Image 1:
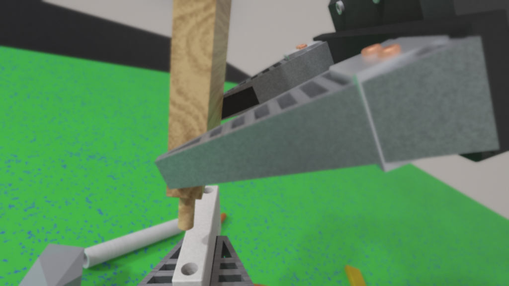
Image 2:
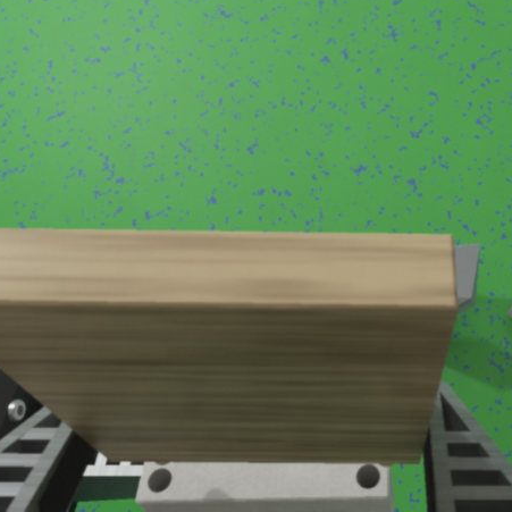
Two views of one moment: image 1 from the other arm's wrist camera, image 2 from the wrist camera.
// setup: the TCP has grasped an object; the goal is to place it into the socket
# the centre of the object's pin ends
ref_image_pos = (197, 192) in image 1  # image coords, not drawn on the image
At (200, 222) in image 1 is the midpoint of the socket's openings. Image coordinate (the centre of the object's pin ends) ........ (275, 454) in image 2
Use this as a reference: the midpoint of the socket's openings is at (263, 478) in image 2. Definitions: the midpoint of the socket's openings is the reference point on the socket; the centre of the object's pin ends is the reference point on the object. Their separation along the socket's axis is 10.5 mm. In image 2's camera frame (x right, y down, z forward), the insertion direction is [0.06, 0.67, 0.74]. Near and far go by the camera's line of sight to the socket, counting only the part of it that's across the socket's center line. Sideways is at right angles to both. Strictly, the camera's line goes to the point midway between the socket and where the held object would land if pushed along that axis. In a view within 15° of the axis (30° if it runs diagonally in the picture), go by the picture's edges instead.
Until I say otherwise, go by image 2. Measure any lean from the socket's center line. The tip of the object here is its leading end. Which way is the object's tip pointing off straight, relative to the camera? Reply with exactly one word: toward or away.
away
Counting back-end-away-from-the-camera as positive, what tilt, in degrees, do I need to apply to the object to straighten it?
9 degrees
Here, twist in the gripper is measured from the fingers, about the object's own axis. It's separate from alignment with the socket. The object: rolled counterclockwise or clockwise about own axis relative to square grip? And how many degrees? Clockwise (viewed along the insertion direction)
0 degrees
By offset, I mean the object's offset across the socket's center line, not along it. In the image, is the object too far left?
No
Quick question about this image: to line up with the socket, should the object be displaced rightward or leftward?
It should be displaced leftward.
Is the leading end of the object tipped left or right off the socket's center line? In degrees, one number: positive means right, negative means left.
0
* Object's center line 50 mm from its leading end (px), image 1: (206, 58)
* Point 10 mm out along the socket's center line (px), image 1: (198, 200)
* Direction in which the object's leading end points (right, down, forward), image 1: [-0.12, 0.95, 0.30]
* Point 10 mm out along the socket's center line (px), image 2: (254, 460)
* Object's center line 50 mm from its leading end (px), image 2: (240, 369)
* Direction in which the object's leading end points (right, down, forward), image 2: [-0.02, 0.58, 0.82]
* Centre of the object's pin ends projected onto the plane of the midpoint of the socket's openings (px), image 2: (283, 473)
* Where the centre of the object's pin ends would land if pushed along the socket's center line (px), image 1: (199, 215)
